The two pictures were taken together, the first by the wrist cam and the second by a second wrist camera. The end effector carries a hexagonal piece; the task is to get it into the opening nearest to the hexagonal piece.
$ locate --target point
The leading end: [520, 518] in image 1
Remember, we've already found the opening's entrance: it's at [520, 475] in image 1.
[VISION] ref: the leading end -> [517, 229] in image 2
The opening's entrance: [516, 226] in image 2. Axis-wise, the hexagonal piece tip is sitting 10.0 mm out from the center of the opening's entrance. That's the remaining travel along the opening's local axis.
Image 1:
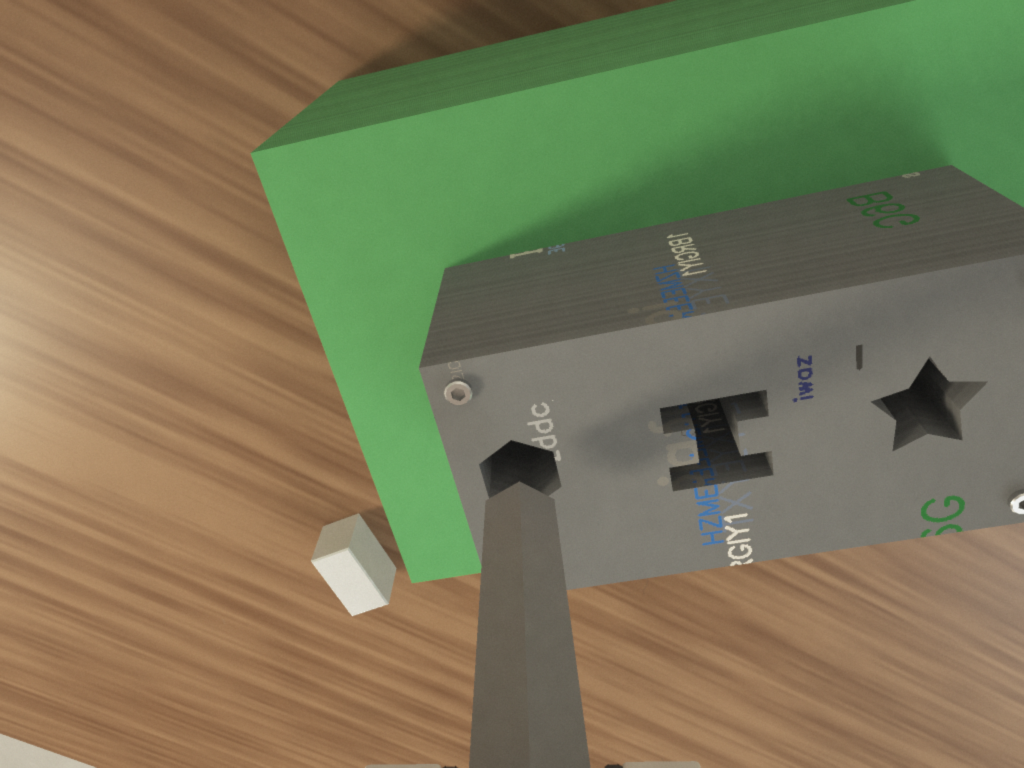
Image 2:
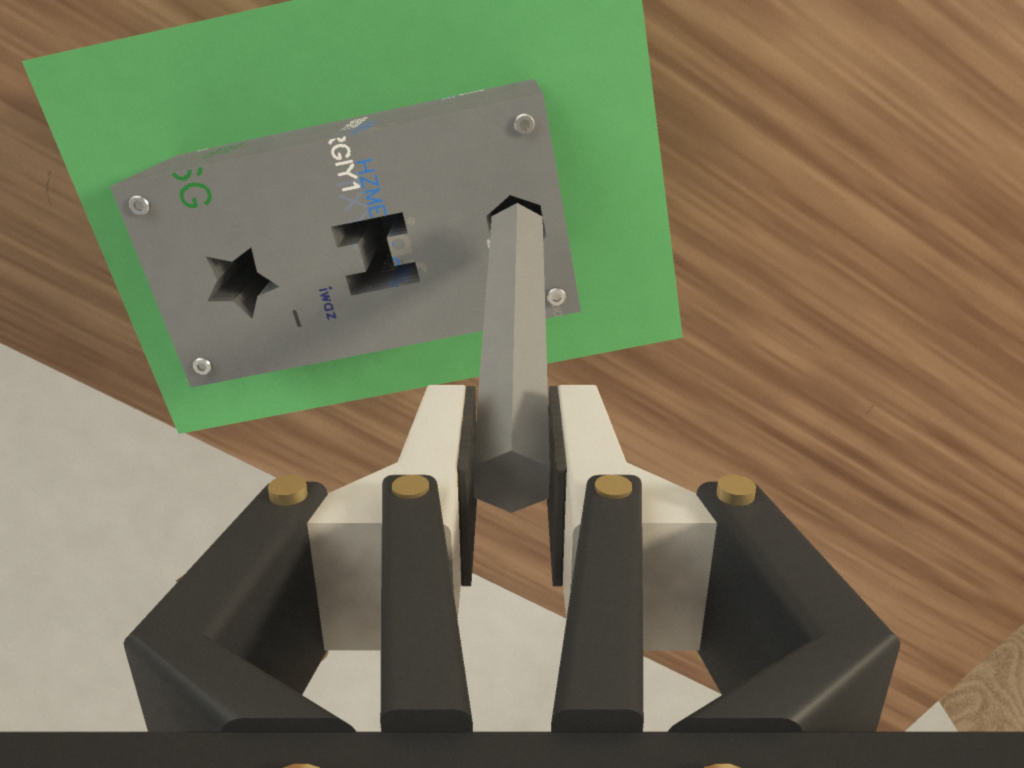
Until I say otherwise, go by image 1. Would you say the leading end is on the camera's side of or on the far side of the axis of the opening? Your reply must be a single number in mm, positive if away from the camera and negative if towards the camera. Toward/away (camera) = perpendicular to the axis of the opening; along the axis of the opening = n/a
2
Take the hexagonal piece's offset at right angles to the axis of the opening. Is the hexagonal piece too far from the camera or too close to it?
Too far from the camera, by 2 mm.
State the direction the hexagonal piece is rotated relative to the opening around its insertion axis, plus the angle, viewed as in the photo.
clockwise, 11°
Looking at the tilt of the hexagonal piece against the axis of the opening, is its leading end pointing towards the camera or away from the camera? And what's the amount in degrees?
14 degrees away
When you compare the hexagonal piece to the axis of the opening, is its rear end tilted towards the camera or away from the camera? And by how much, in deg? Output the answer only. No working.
14 degrees towards
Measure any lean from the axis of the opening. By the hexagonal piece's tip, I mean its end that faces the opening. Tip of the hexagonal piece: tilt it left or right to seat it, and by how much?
Right by 2°
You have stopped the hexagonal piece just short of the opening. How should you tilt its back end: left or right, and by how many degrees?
Left, 2°
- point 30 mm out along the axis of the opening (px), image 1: [517, 595]
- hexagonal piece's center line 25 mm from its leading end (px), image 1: [522, 594]
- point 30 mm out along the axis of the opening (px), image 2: [519, 261]
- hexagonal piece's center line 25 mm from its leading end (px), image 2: [515, 286]
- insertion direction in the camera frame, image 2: [-0.02, -0.42, 0.91]
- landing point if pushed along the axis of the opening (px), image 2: [515, 219]
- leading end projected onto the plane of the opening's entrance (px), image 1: [521, 483]
